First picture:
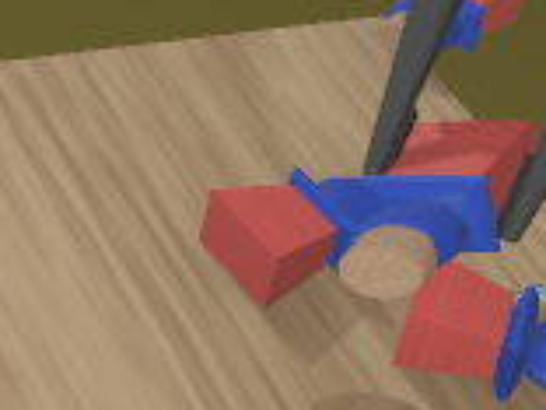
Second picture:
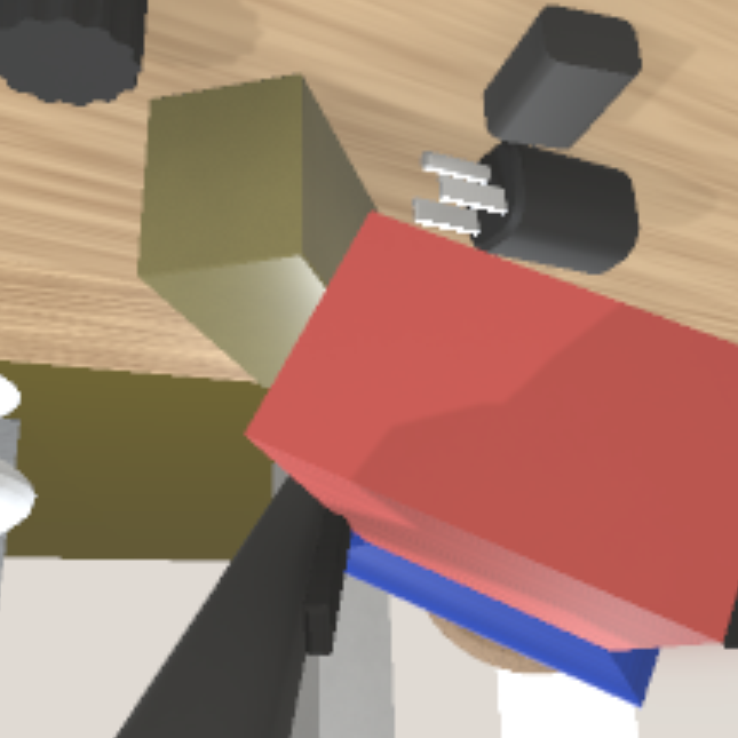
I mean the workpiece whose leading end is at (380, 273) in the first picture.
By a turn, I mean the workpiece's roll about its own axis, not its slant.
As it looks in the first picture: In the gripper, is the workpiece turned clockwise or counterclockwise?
Counterclockwise
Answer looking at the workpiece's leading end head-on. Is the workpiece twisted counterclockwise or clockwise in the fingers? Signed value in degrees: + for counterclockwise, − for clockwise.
25
